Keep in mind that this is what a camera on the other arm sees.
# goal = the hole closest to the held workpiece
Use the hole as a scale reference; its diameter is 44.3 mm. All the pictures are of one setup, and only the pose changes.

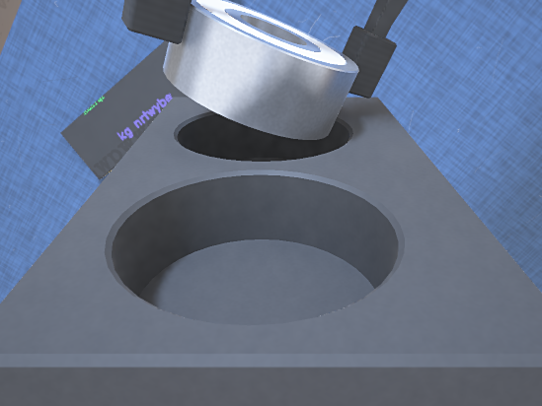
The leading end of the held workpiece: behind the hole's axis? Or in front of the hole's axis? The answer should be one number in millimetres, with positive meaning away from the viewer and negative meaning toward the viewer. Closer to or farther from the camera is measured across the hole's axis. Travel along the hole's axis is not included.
0.7

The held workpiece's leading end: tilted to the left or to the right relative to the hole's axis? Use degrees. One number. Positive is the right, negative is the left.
-21
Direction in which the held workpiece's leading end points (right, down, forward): [-0.36, 0.78, 0.51]

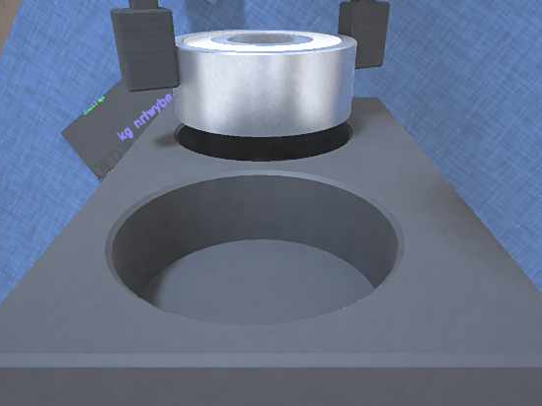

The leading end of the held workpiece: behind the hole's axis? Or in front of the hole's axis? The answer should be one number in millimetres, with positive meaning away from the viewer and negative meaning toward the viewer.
0.0

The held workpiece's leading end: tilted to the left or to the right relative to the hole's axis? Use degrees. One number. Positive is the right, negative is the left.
0
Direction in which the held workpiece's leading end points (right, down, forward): [0.00, 0.85, 0.52]

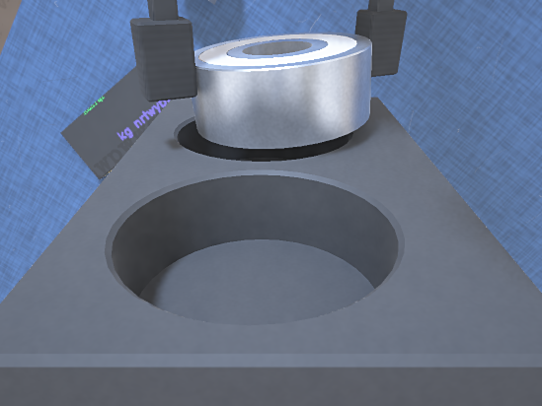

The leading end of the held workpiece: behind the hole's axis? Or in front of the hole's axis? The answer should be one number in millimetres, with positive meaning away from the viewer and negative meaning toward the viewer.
-0.1

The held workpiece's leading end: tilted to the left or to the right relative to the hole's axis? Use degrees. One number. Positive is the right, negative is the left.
5
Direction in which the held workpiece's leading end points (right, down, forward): [0.09, 0.84, 0.54]

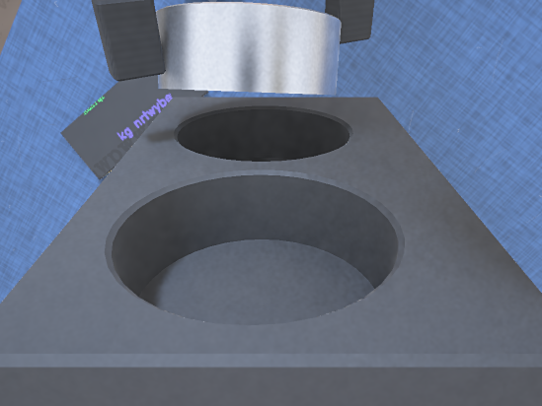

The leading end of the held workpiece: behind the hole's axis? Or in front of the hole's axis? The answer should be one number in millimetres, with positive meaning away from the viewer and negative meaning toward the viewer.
1.5

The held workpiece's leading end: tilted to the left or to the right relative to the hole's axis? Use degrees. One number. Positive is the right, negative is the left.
-3
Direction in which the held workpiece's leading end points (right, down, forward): [-0.03, 0.95, 0.32]

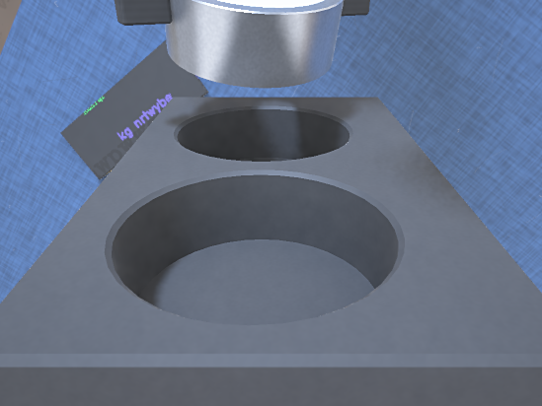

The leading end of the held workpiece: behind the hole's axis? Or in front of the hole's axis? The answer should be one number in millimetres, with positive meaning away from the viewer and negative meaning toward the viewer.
14.1

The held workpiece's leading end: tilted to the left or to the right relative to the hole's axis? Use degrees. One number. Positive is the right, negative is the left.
-5
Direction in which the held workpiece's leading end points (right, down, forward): [-0.10, 0.71, 0.70]

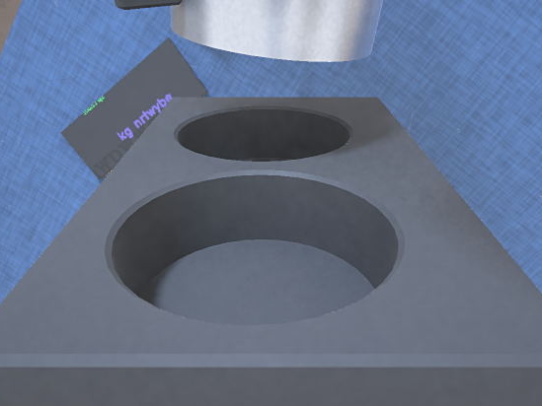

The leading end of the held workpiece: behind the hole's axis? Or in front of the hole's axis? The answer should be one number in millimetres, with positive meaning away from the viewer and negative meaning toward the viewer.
-6.1

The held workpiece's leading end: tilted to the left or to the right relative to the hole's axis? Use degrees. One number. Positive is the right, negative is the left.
-6
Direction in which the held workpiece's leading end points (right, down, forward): [-0.11, 0.82, 0.56]

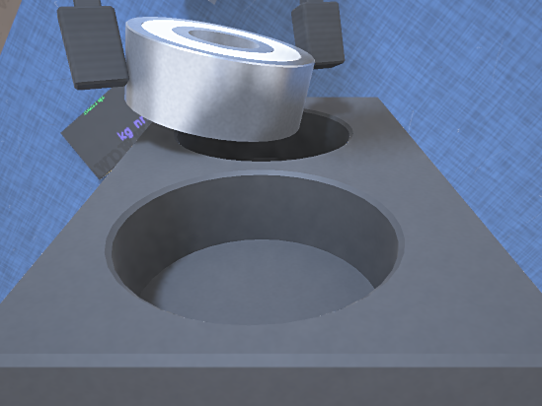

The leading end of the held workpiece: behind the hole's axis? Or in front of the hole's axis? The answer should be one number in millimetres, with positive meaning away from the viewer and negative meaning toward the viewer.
1.3

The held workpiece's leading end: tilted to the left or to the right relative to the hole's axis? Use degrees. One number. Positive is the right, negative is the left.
-11
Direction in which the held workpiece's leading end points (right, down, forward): [-0.20, 0.83, 0.52]

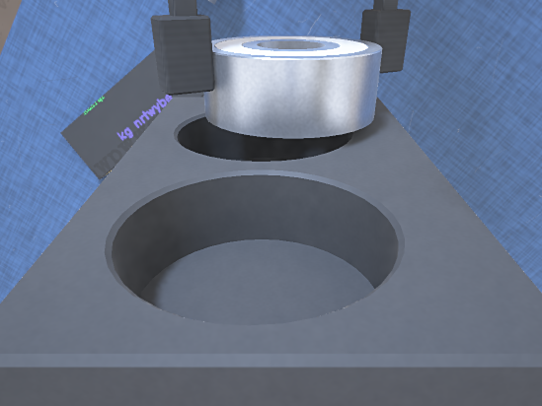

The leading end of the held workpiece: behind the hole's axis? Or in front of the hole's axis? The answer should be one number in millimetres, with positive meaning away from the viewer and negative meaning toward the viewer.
3.4

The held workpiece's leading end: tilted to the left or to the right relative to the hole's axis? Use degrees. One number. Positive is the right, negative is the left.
0
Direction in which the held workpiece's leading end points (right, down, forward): [0.00, 0.86, 0.51]
